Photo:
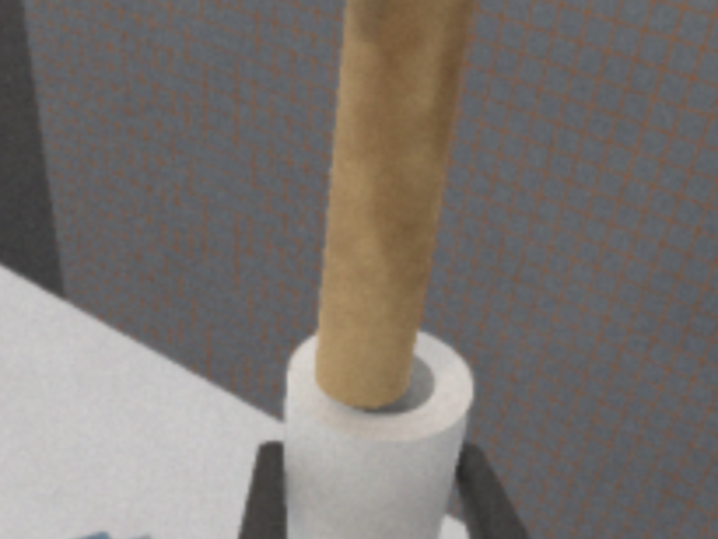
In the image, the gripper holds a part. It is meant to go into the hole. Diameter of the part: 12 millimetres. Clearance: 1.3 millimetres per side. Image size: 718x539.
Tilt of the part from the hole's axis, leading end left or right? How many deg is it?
0 deg

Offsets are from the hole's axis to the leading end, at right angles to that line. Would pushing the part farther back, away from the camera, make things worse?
No

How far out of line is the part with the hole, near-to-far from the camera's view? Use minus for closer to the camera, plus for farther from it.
-4.8 mm
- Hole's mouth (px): (380, 378)
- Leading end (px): (360, 385)
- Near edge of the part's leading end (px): (356, 407)
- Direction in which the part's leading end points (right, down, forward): [-0.02, 0.70, 0.71]
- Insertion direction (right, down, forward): [-0.02, 0.70, 0.71]
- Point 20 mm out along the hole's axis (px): (399, 247)
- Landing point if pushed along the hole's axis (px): (358, 399)
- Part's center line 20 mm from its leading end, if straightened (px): (377, 250)
